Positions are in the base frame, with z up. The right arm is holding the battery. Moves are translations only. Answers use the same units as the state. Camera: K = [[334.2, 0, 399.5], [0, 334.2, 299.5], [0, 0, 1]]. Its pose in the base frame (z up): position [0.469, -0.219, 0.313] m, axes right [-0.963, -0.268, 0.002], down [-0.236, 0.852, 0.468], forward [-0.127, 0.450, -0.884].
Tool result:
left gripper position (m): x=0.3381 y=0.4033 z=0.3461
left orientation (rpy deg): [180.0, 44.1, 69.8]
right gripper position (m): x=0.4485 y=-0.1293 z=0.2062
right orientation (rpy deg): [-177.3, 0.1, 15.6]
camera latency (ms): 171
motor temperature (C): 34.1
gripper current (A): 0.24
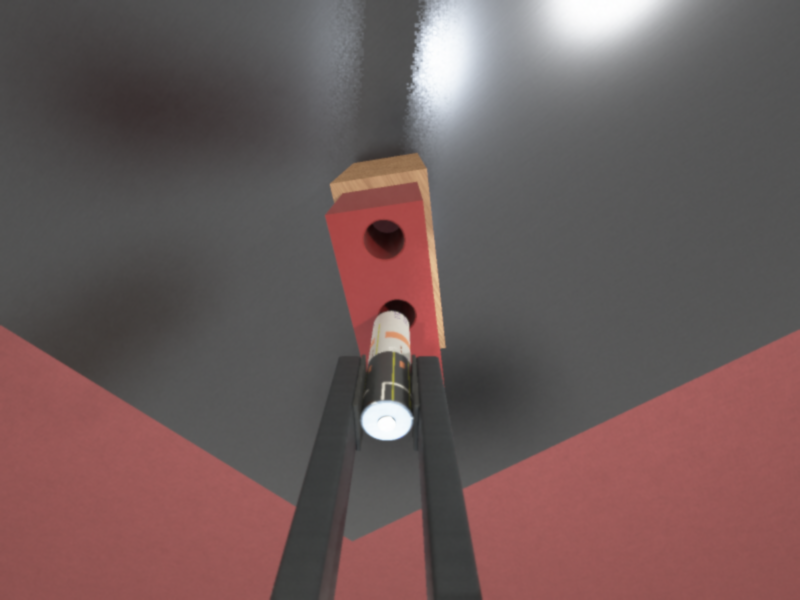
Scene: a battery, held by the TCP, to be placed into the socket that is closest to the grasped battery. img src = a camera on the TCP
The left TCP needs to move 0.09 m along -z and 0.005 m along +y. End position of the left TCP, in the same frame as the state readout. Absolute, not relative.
x=0.3381 y=0.4083 z=0.2561
